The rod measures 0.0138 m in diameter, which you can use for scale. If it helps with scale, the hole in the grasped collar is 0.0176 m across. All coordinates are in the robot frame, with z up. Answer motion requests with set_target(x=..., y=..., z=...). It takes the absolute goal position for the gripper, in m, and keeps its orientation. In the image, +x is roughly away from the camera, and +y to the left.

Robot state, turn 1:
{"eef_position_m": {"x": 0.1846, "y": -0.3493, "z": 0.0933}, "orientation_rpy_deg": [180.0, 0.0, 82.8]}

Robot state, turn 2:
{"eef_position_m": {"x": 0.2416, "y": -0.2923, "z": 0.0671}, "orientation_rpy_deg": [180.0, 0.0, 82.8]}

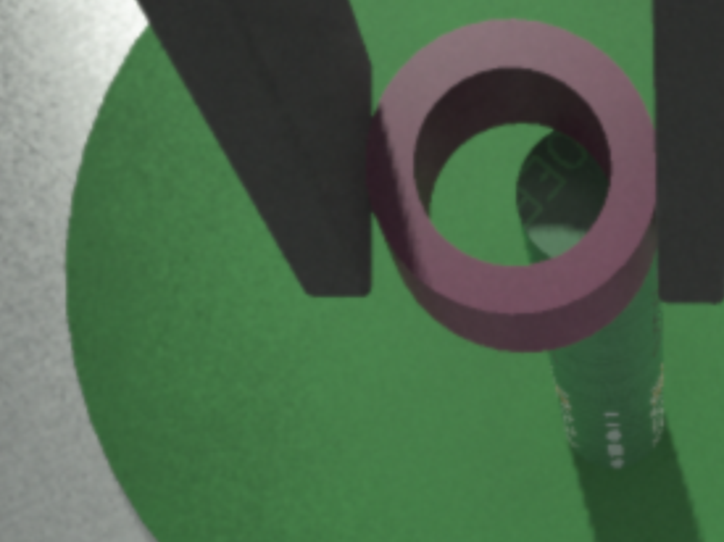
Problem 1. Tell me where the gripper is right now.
{"x": 0.2416, "y": -0.2923, "z": 0.0671}

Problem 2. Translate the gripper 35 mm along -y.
set_target(x=0.2416, y=-0.3273, z=0.0671)

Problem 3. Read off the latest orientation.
[180.0, 0.0, 82.8]

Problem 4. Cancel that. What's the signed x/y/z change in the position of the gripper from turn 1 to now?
{"x": 0.0570, "y": 0.0570, "z": -0.0262}
